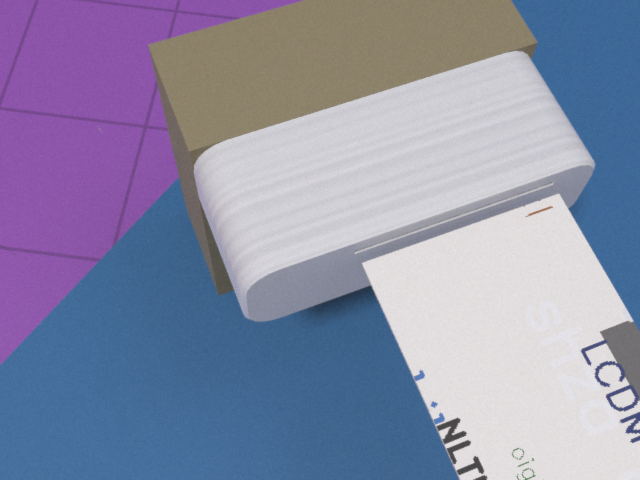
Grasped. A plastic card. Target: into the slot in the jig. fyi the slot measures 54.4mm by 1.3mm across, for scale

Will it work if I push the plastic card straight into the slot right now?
Yes. It's lined up and straight, so guide it straight in.
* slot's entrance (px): (456, 216)
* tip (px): (462, 227)
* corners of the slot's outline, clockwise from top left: (359, 249), (550, 182), (549, 185), (359, 251)
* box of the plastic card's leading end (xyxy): [366, 194, 553, 262]
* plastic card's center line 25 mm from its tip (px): (508, 316)
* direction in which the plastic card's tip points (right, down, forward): [-0.37, -0.84, 0.39]
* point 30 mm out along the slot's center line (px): (512, 322)
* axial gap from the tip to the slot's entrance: 3.2 mm
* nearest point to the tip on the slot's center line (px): (462, 227)
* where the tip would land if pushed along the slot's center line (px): (456, 216)
